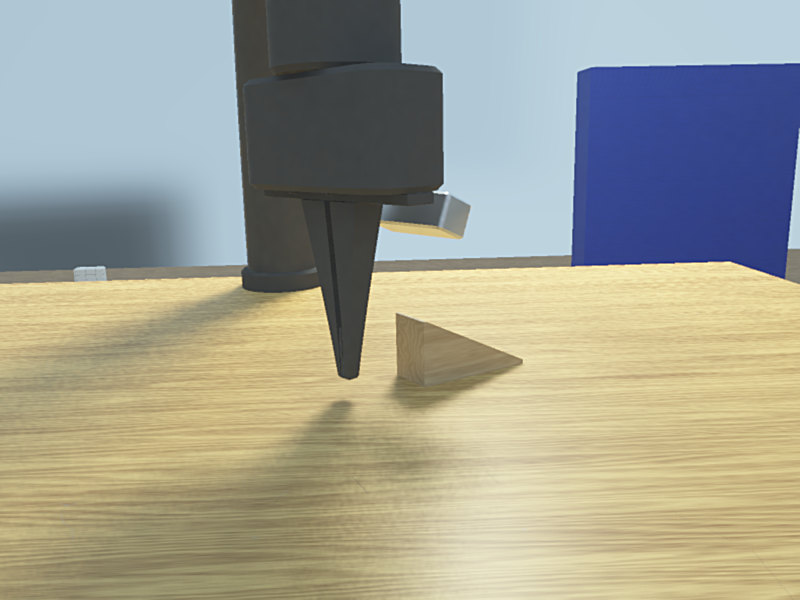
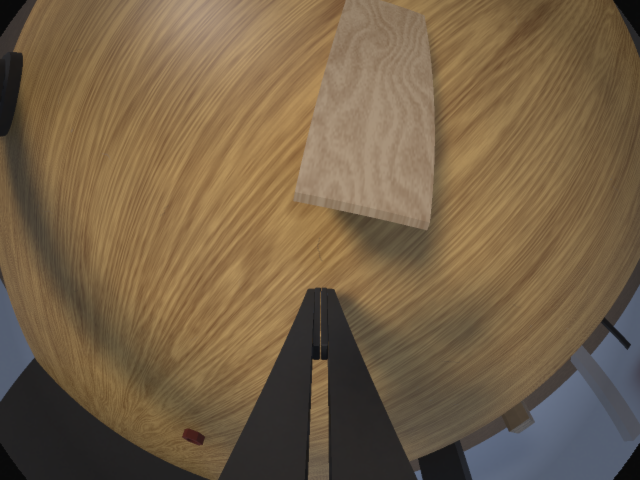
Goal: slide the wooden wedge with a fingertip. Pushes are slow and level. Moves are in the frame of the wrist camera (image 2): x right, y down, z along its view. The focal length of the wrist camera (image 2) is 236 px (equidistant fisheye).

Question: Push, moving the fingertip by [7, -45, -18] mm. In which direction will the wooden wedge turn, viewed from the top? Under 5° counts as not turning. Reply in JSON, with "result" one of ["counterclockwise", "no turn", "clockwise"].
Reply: {"result": "no turn"}
